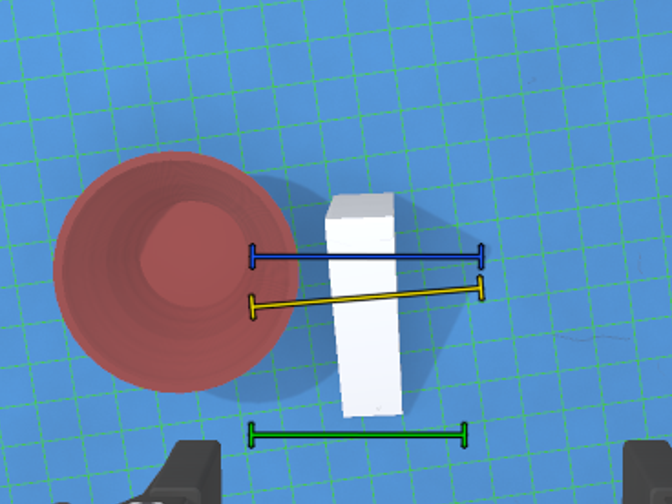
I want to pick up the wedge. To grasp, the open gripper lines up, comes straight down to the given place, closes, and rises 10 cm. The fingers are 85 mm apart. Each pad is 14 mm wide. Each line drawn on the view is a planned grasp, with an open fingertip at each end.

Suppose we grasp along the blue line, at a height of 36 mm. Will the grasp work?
Yes
